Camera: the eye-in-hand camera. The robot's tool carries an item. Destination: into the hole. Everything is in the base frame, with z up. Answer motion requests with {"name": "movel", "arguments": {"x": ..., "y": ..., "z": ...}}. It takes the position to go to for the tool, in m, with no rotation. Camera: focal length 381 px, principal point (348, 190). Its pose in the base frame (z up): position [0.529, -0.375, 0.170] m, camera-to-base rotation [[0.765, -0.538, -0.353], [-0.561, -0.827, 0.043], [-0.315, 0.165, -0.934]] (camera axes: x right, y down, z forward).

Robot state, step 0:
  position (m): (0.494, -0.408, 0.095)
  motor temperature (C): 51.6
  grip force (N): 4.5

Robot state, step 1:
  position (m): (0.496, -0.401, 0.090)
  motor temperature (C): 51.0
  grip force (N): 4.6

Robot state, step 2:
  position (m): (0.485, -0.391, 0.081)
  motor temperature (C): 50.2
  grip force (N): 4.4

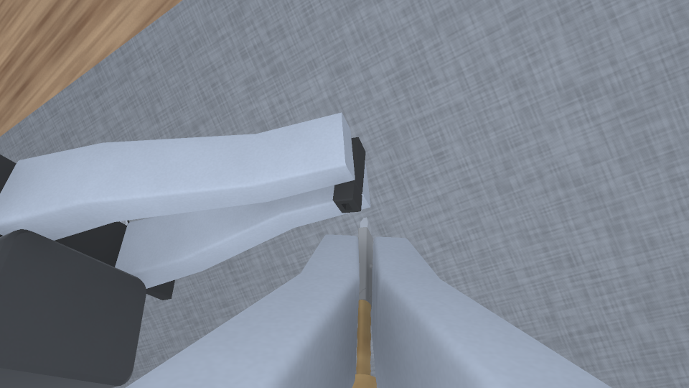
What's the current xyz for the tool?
(0.485, -0.391, 0.081)

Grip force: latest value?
4.4 N

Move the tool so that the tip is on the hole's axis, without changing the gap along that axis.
{"name": "movel", "arguments": {"x": 0.477, "y": -0.390, "z": 0.078}}

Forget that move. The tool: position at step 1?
(0.496, -0.401, 0.090)
